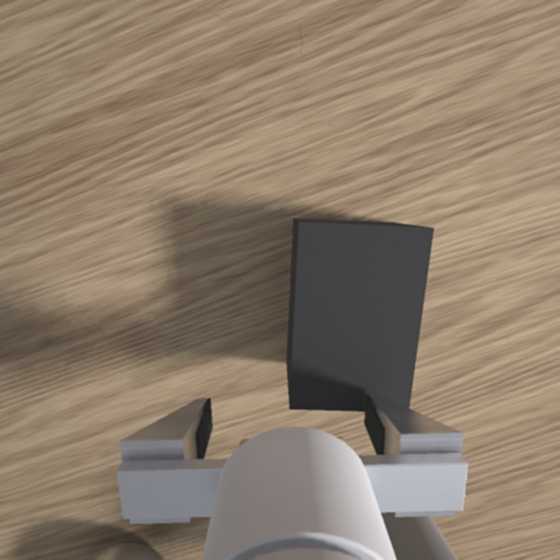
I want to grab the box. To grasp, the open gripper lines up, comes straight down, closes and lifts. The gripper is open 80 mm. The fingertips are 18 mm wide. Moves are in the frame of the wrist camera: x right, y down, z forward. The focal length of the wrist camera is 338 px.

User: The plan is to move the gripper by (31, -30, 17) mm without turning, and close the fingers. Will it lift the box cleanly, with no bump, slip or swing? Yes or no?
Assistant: Yes

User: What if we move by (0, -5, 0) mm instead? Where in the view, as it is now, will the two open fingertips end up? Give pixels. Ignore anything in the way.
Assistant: (212, 403) and (364, 399)

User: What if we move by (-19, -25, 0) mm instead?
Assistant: (176, 365) and (329, 361)

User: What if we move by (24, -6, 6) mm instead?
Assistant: (258, 397) and (405, 393)
